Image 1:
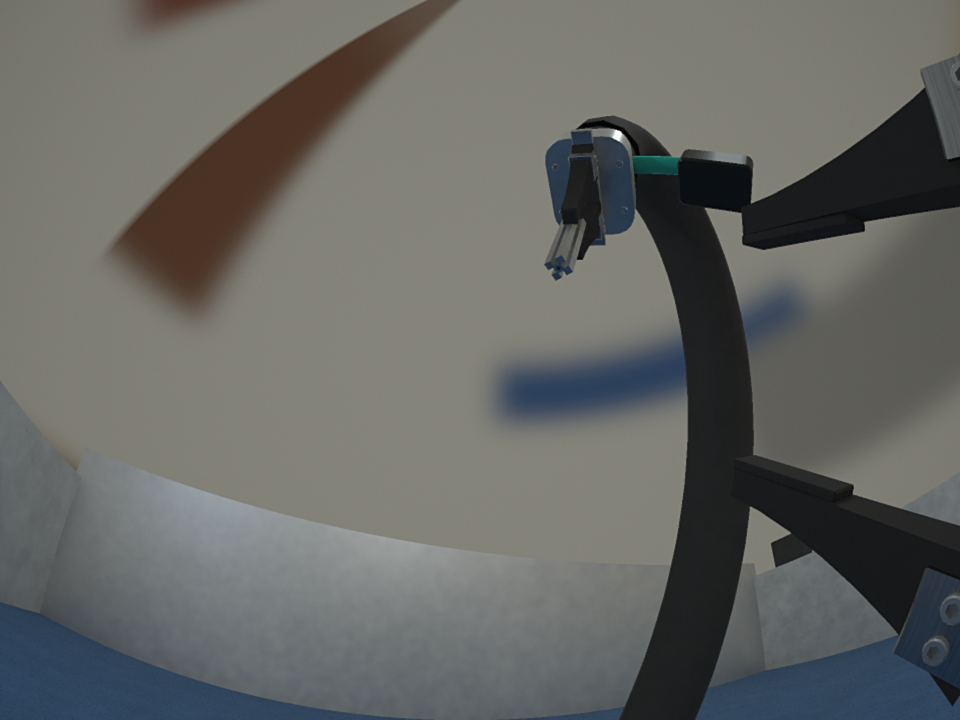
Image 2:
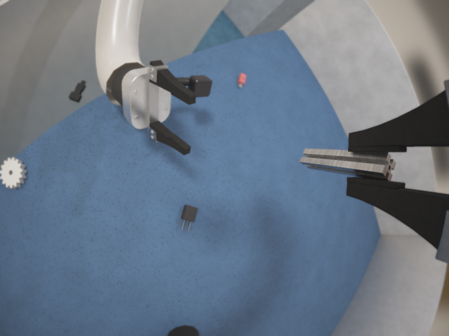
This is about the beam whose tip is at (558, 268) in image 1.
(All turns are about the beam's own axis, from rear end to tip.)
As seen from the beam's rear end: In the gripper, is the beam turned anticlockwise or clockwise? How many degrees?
clockwise, 26°

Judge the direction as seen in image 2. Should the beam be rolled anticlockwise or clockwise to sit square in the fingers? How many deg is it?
anticlockwise, 26°

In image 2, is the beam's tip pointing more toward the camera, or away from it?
away

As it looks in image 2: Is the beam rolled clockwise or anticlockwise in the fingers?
clockwise
